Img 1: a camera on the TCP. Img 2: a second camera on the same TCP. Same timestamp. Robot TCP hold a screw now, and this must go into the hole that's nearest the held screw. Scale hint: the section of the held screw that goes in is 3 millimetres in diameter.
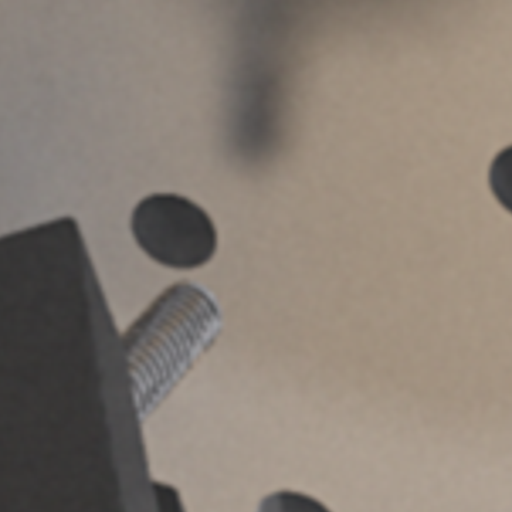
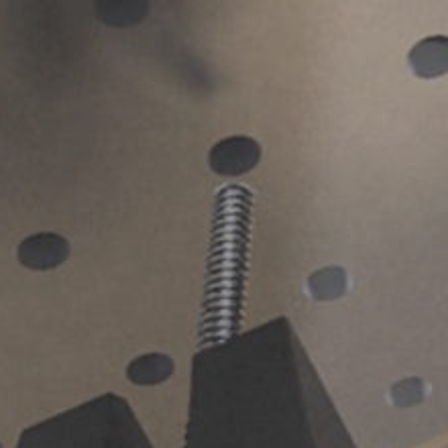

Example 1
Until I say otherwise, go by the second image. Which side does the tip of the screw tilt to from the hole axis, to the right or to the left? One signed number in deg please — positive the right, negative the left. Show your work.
Tip at (235, 193)
10 mm back along its center line: (221, 322)
If it were straight, that would be at (263, 308)
The difference has a component of 44.7 px to the left
At about 15.67 px/mm, that's 44.7 / 15.67 = 2.9 mm
Its rear end leans asin(2.9 / 10) = 17° that way, so its tip points to the right
Answer: +17
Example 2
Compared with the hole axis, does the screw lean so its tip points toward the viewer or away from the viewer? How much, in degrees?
5° toward
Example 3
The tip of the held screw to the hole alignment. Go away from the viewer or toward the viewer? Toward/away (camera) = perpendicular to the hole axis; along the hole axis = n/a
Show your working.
The second image: tip at (235, 193), hole at (234, 156)
The first image: tip at (192, 312), hole at (173, 231)
Let g be the gap along the axis, d the offset away from the second image's camera, and s the offset to the right in the second image
s ≈ -0.6 mm
In the second image it looks 2.5 mm out along the axis: 0.71 g + 0.7 d = 2.5
In the first image it looks 2.0 mm across the axis (right is positive): -0.92 d + 0.39 s = 2.0
Solving: g = 5.9 mm, d = -2.4 mm
Answer: away
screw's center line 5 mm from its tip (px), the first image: (149, 357)
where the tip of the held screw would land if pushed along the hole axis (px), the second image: (221, 134)
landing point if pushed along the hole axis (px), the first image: (225, 227)
